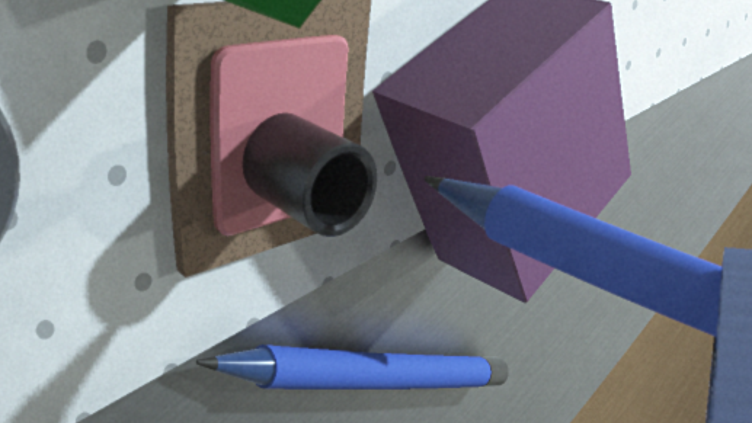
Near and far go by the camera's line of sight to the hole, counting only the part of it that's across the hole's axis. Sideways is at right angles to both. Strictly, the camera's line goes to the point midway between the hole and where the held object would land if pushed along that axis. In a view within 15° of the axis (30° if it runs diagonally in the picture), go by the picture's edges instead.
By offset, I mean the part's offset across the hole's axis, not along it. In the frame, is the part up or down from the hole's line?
It's up from the line in the frame.
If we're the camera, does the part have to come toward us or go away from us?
toward us
